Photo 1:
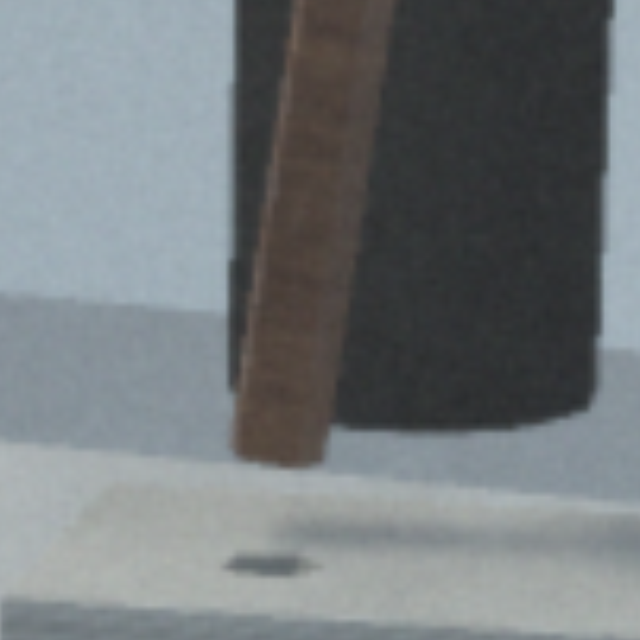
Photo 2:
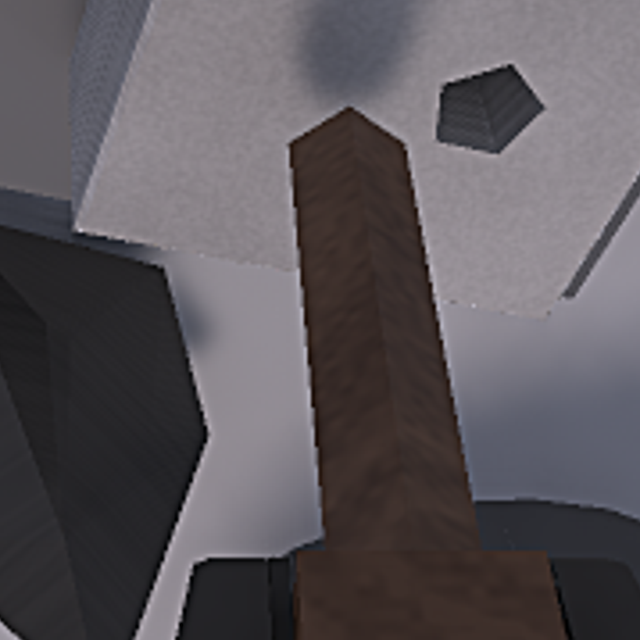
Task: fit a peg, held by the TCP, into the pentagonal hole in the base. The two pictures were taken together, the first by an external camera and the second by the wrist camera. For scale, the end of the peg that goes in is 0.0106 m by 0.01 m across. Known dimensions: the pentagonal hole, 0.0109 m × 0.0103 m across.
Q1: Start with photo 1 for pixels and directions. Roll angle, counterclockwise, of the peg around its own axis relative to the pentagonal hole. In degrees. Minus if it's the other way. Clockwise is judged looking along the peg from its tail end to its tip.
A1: 17
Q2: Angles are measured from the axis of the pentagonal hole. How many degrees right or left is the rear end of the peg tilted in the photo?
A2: 7° right.
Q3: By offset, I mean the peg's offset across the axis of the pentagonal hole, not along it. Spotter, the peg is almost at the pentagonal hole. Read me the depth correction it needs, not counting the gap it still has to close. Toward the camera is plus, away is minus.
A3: +14.7 mm
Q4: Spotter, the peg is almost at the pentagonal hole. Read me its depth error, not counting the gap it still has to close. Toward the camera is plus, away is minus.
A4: -14.7 mm
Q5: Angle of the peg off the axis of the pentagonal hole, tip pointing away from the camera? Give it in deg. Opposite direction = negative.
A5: -4
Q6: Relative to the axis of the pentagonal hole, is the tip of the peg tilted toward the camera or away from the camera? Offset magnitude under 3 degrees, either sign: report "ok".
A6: Toward
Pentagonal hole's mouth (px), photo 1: (271,565)
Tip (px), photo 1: (272,460)
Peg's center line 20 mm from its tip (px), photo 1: (300,276)
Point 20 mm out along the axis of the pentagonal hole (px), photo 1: (274,378)
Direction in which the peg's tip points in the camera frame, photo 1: [-0.16, 0.96, 0.22]
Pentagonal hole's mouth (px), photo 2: (486,111)
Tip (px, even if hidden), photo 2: (345,155)
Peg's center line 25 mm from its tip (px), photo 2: (367,321)
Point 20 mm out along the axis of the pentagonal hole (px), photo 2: (526,253)
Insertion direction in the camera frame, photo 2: [-0.06, -0.74, 0.67]
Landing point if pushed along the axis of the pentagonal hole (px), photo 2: (335,102)
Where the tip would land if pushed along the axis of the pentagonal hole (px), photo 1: (271,532)
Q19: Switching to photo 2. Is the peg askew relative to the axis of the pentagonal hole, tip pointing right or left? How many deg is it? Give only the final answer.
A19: Right, 1 degree
